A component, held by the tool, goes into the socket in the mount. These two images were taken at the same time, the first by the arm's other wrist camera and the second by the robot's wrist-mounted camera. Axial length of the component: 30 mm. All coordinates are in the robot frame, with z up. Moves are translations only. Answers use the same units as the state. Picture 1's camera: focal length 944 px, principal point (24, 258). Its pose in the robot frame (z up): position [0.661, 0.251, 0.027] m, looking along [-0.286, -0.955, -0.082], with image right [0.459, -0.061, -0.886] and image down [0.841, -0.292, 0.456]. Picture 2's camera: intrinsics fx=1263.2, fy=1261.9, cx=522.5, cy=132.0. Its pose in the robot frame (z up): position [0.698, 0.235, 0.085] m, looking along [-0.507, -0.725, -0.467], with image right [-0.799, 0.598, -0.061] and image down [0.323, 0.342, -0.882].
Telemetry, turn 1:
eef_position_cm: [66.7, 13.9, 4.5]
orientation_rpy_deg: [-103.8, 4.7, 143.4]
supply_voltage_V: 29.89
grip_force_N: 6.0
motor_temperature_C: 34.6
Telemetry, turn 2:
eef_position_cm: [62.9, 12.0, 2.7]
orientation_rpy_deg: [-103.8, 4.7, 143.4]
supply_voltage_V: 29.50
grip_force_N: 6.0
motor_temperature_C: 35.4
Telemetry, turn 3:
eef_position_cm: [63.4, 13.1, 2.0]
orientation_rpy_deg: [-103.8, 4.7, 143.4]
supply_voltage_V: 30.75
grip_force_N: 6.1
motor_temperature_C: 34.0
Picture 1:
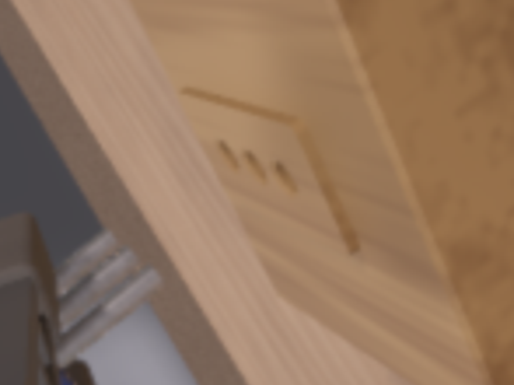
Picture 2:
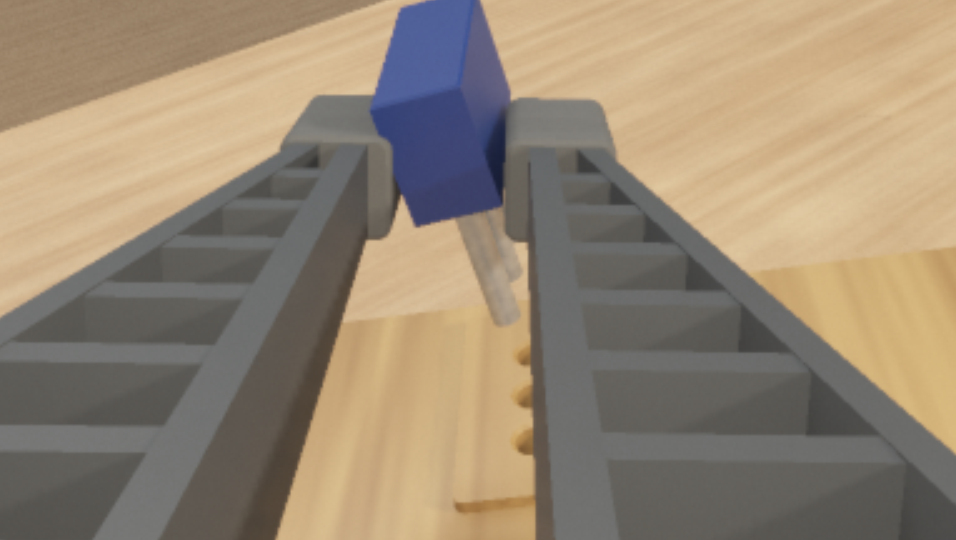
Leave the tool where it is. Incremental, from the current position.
[0.0, 0.0, 0.0]
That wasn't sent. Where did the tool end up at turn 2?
[62.9, 12.0, 2.7]
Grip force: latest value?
6.1 N
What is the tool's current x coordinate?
63.4 cm
